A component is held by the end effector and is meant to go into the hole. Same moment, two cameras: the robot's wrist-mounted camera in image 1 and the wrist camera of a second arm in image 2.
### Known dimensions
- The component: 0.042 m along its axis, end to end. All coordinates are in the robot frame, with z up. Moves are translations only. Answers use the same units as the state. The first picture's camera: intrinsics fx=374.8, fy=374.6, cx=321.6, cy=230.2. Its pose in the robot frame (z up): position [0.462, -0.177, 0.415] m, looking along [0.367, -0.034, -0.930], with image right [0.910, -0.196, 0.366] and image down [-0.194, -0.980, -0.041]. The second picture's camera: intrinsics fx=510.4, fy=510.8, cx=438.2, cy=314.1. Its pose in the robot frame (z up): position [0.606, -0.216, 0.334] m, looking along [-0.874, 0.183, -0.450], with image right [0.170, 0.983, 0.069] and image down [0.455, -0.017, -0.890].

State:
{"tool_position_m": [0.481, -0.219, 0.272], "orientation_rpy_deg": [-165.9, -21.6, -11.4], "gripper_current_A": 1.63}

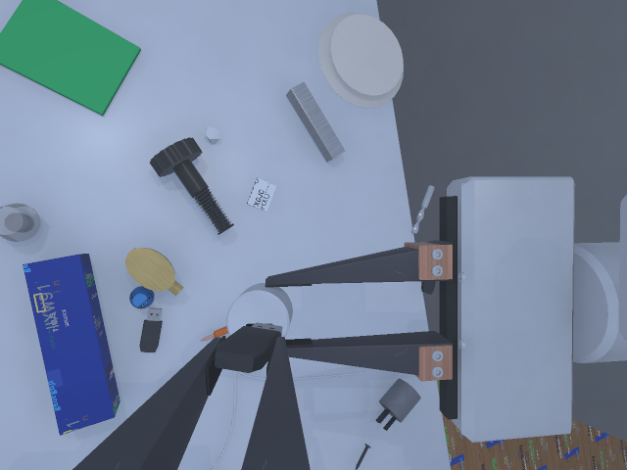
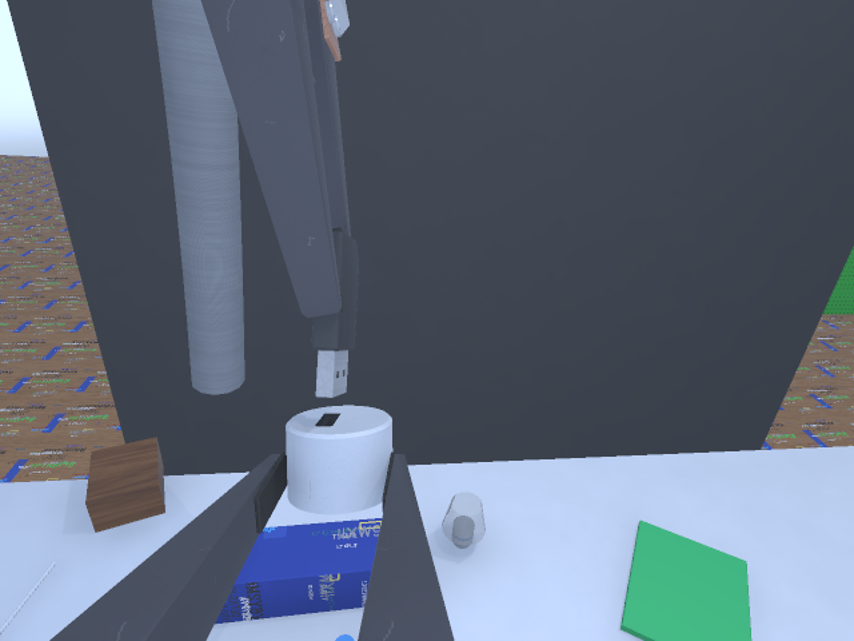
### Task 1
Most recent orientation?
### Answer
[-165.9, -21.6, -11.4]

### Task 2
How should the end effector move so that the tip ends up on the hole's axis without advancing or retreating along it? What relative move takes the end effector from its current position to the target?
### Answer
[-0.005, -0.001, -0.002]
